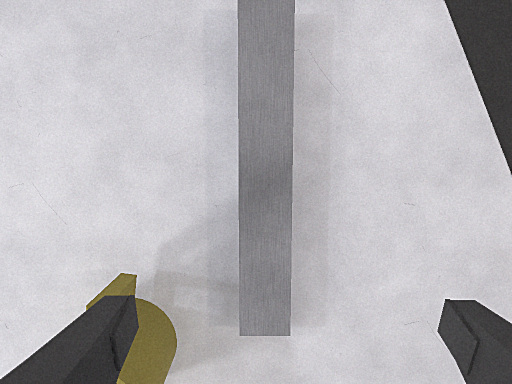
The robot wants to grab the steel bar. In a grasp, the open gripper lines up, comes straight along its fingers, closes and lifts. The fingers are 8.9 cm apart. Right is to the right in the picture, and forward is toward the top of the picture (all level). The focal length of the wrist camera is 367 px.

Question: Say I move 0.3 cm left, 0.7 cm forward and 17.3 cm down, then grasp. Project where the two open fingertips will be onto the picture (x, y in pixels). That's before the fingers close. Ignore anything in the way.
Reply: (206, 201) and (323, 202)

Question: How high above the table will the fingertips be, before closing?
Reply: 1.2 cm

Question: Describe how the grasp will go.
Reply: It swings in the fingers, since they grip too far from its center of mass.

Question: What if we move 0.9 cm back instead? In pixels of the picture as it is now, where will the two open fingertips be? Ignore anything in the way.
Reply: (138, 338) and (438, 342)

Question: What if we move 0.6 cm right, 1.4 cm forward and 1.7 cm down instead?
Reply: (170, 249) and (436, 253)

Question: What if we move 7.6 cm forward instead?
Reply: (125, 39) and (458, 43)

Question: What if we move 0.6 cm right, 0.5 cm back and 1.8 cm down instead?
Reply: (171, 300) and (429, 303)

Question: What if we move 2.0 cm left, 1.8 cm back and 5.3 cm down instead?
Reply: (132, 296) and (334, 299)

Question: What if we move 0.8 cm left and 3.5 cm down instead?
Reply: (146, 270) and (375, 273)

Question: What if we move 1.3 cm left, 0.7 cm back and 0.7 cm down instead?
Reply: (104, 323) and (388, 326)
